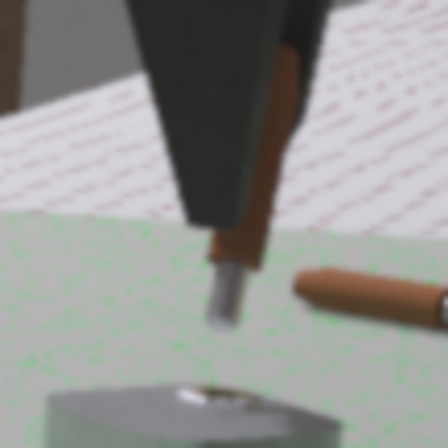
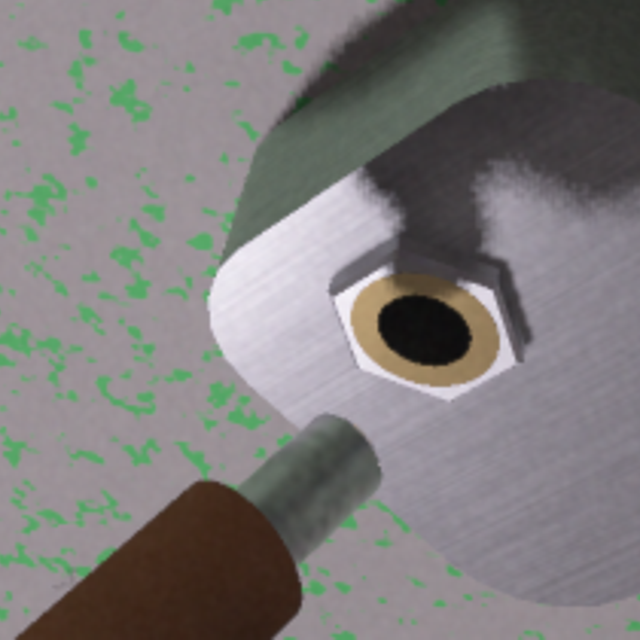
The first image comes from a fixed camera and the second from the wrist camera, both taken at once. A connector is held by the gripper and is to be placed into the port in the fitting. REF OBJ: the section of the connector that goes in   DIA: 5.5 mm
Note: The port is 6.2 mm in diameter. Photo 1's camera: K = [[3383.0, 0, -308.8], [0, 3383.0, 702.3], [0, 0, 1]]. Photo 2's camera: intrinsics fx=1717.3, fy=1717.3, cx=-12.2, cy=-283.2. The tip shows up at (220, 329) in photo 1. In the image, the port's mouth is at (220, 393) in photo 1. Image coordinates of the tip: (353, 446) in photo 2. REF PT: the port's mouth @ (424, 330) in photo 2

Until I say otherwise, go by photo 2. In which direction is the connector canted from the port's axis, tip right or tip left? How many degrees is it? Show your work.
Tip at (353, 446)
10 mm back along its center line: (252, 540)
If it were straight, that would be at (328, 579)
The difference has a component of 82.8 px left
At about 17.56 px/mm, that's 82.8 / 17.56 = 4.7 mm
Its tail end leans asin(4.7 / 10) = 28° that way, so its tip points right
Answer: Right, 28°
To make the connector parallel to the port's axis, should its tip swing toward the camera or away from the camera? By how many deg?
Away, 1°
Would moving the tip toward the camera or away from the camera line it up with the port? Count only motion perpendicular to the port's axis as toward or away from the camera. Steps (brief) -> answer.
Photo 2: tip at (353, 446), port at (424, 330)
Photo 1: tip at (220, 329), port at (220, 393)
Let g be the gap along the axis, d the offset away from photo 2's camera, and s the offset to the right in photo 2
s ≈ -3.1 mm
In photo 2 it looks 7.9 mm out along the axis: 0.7 g + 0.71 d + 0.01 s = 7.9
In photo 1 it looks -0.8 mm across the axis (right is positive): -0.96 d - 0.28 s = -0.8
Solving: g = 9.6 mm, d = 1.7 mm
Answer: Toward
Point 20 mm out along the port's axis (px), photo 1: (231, 266)
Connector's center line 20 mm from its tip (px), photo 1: (245, 210)
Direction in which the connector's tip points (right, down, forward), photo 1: [-0.22, 0.96, -0.17]
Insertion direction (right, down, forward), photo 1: [-0.04, 0.96, 0.28]
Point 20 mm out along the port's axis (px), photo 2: (384, 582)
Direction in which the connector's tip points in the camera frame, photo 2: [0.74, -0.31, 0.60]
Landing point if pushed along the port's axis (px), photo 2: (374, 337)
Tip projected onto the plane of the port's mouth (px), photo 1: (215, 389)
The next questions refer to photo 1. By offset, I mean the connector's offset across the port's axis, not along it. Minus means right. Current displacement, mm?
0.8 mm
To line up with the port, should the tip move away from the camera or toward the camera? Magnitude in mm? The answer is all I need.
Toward, 3.5 mm
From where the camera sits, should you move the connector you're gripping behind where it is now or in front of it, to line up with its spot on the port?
In front
